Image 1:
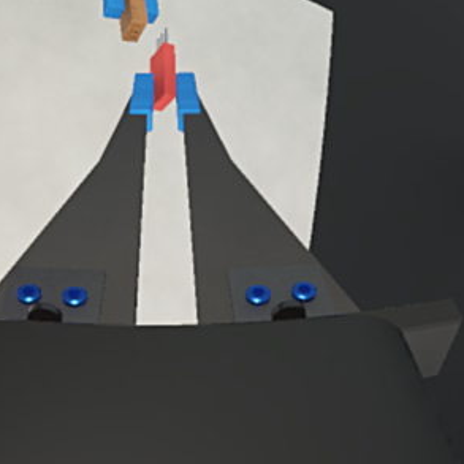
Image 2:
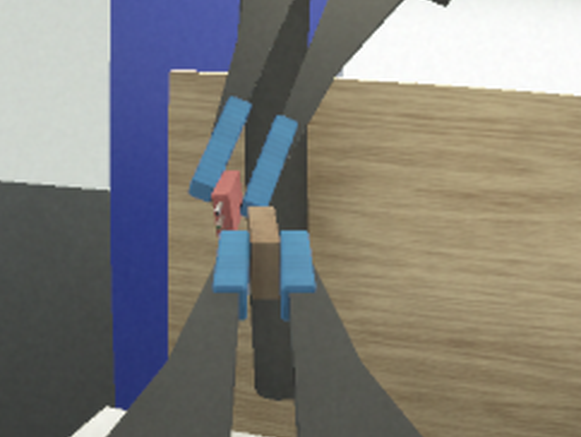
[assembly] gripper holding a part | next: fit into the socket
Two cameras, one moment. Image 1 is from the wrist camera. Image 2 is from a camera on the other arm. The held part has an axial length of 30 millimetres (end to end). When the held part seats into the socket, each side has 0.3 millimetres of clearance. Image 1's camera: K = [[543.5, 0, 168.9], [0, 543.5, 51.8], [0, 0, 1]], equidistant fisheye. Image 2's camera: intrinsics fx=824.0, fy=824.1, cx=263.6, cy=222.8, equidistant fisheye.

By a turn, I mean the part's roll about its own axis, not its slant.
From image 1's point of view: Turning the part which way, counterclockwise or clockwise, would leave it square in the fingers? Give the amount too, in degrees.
27° counterclockwise
